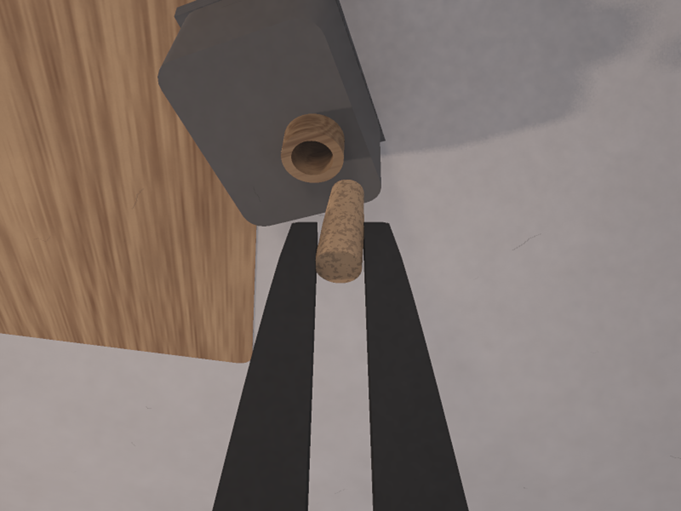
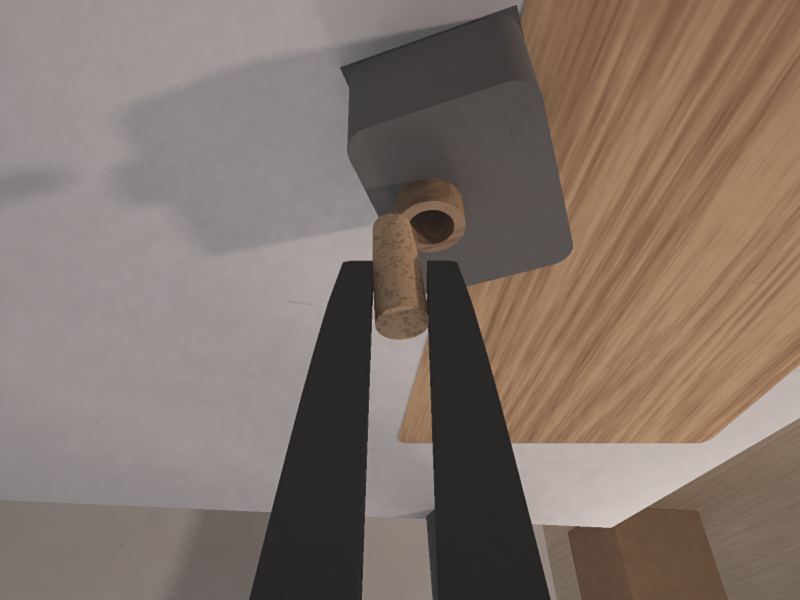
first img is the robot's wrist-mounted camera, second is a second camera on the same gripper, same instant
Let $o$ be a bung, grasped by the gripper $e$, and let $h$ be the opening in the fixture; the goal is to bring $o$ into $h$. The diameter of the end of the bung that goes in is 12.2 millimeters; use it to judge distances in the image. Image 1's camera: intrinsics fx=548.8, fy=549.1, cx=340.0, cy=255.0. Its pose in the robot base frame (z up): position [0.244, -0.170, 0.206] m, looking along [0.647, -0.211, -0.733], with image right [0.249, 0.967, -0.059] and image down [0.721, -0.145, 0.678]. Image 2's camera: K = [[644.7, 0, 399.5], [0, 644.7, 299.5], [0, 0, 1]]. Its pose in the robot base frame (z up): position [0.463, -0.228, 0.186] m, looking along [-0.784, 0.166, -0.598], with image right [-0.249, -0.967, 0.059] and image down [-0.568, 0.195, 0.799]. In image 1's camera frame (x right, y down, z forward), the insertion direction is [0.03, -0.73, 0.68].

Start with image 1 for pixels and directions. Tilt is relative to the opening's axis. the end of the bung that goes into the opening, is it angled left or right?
right
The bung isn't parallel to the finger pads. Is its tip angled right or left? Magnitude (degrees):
Right, 5°
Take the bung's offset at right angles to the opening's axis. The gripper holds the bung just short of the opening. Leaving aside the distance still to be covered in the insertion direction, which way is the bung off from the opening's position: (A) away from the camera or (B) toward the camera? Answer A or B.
A
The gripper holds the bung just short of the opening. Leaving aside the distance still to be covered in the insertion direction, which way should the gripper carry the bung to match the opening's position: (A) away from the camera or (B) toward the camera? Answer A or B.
B
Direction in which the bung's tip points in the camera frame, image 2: [-0.09, -0.77, 0.63]
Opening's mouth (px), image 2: [431, 227]
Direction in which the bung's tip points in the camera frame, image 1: [0.09, -0.71, 0.70]
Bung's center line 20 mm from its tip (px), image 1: [342, 236]
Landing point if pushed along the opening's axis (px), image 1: [348, 177]
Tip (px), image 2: [391, 227]
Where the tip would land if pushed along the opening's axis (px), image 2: [390, 208]
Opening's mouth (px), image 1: [312, 158]
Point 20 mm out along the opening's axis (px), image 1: [307, 201]
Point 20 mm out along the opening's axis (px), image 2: [436, 279]
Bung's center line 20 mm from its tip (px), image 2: [398, 284]
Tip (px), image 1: [347, 192]
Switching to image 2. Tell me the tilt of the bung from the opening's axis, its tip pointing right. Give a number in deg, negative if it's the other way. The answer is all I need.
-3
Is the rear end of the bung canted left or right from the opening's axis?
Right
